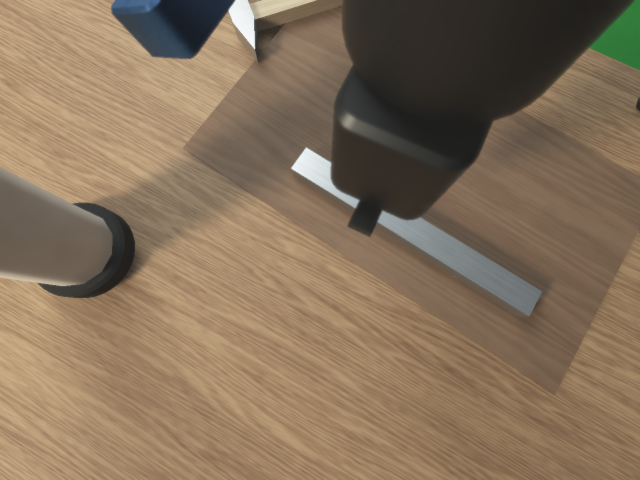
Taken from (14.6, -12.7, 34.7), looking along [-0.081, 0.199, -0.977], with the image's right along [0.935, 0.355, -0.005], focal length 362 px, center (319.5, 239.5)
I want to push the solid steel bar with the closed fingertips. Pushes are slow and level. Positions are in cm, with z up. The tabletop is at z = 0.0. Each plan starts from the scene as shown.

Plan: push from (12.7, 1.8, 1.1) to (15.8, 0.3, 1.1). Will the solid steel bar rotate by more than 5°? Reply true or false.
false

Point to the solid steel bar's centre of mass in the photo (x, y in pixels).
(409, 229)

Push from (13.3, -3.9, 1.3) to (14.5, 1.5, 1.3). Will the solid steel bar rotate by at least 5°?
Yes.

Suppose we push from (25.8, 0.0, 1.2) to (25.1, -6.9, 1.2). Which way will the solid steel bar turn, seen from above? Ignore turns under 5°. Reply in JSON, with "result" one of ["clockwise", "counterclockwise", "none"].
{"result": "clockwise"}

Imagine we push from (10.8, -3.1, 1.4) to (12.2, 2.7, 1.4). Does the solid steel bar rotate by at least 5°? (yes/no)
yes

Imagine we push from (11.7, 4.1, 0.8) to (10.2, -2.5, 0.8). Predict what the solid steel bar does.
It slides, and turns counterclockwise by about 15° (seen from above).

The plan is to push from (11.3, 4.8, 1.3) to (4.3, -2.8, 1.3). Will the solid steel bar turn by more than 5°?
Yes.

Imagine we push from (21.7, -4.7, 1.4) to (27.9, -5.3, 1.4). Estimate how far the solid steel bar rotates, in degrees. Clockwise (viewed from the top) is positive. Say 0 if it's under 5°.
0

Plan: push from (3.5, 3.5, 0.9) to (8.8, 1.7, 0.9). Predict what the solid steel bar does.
It slides along with almost no turn.
